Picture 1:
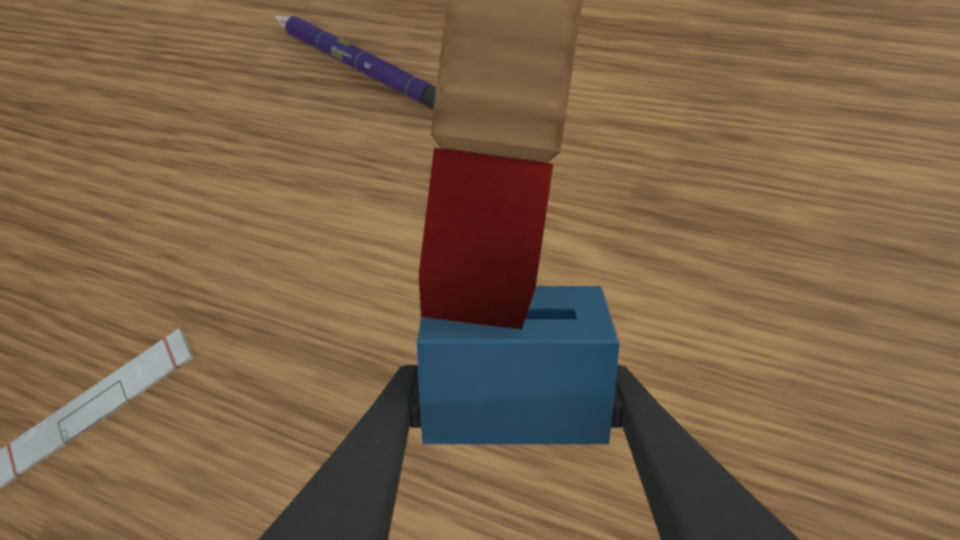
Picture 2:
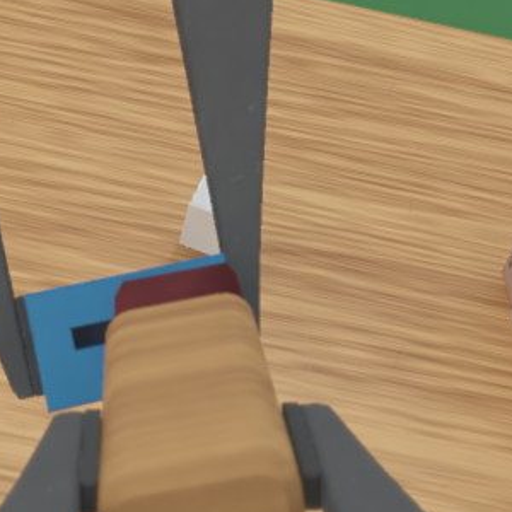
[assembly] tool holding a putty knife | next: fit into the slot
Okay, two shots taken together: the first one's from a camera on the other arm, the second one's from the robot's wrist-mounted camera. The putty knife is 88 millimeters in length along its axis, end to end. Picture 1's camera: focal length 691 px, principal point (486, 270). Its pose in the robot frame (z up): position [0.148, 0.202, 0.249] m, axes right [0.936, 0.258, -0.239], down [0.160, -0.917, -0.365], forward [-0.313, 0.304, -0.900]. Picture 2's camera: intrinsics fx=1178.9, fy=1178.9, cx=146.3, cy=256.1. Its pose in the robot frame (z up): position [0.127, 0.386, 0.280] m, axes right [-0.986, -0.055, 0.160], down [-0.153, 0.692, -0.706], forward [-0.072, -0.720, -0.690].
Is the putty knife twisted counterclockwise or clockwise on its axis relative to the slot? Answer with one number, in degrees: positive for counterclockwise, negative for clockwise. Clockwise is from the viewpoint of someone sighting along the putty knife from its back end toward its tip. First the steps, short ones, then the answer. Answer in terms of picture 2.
Across its tip, its midline runs from (123, 282) to (224, 263)
Matched to the slot, that would run from (123, 282) to (224, 263)
So it's rolled about 0°
Answer: 0
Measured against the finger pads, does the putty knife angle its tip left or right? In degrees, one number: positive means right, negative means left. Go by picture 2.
0
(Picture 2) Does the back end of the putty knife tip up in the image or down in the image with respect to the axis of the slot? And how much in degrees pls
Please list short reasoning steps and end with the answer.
Tip at (174, 273)
50 mm back along its center line: (187, 385)
If it were straight, that would be at (210, 261)
The difference has a component of 124.6 px down in the image
At about 6.99 px/mm, that's 124.6 / 6.99 = 17.8 mm
Its back end leans asin(17.8 / 50) = 21° that way, so its tip points up in the image
Answer: 21° down
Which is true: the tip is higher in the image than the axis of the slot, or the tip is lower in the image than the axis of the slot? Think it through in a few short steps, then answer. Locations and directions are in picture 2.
Tip at (174, 273), slot at (138, 325)
Gap along the axis ≈ 2.7 mm
Pushed straight in, it lands at (172, 273)
Its miss has a component of 51.5 px up in the image
Scale that way ≈ 5.37 px/mm
Offset = 51.5 / 5.37 = 9.6 mm
Answer: Higher
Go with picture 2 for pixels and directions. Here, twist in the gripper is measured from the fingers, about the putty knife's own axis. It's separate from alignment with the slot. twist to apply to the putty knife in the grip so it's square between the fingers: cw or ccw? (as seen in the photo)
cw
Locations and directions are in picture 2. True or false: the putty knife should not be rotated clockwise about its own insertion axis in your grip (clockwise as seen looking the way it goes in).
False
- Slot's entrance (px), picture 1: (513, 313)
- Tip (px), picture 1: (471, 323)
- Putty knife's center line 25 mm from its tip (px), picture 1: (489, 191)
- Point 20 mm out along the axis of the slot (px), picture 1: (515, 221)
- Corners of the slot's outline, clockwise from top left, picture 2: (70, 327), (201, 300), (206, 322), (74, 350)
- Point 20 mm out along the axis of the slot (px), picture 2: (147, 326)
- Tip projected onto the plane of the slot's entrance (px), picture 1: (471, 335)
